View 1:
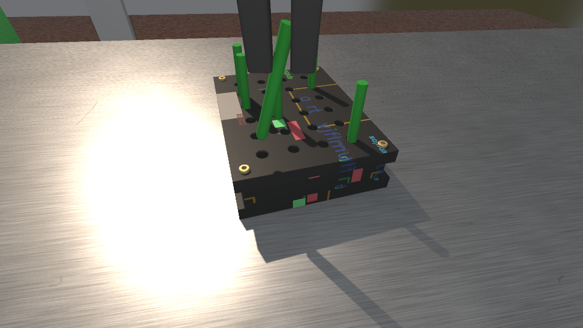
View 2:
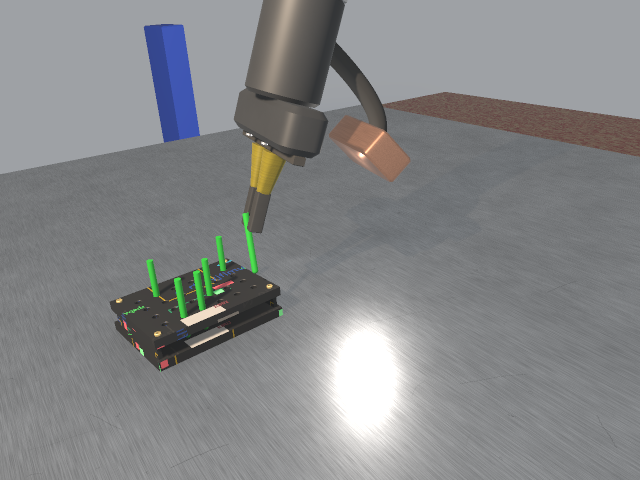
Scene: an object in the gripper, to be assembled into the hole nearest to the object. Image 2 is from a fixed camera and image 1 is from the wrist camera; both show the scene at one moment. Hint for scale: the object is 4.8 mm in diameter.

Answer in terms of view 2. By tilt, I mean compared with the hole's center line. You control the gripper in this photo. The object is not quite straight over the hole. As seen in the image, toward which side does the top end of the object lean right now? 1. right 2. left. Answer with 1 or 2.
2

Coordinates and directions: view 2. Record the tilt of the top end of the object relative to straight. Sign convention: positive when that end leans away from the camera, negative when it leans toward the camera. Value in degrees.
14°

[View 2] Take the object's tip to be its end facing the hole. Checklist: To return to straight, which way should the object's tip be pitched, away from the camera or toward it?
The tip should be pitched 14° away from the camera.

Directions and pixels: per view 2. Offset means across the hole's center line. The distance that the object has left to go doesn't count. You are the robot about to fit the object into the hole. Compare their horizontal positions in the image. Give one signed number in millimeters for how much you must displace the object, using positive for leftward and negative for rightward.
+2.8 mm

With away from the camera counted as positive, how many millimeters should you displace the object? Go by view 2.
-0.9 mm

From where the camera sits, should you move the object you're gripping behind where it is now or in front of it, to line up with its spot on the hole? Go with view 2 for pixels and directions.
In front

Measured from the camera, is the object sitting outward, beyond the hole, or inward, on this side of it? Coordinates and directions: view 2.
Outward
